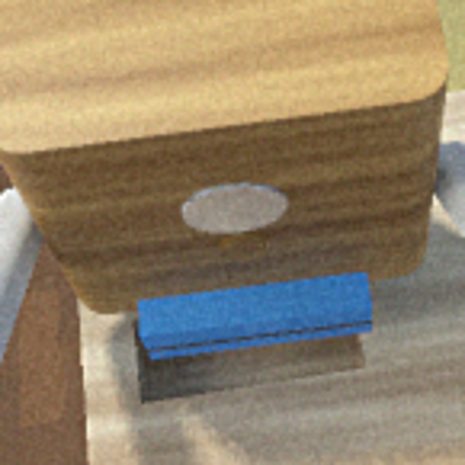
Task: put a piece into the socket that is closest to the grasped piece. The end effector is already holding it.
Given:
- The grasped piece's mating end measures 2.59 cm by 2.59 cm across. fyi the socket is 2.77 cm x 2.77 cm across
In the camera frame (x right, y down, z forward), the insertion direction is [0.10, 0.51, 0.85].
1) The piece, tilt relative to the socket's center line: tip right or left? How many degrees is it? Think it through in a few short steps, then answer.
Tip at [250, 247]
30 mm back along its center line: [226, 130]
If it were straight, that would be at [226, 130]
The difference has a component of 0.0 px left
At about 9.85 px/mm, that's 0.0 / 9.85 = 0.0 mm
Its tail end leans asin(0.0 / 30) = 0° that way
Final answer: 0 deg
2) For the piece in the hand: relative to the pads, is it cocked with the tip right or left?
right
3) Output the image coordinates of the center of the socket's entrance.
[238, 279]
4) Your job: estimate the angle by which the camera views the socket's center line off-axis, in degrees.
22
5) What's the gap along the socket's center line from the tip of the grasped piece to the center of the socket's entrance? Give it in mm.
6.0 mm
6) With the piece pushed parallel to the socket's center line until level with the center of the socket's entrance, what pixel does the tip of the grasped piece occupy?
[254, 266]
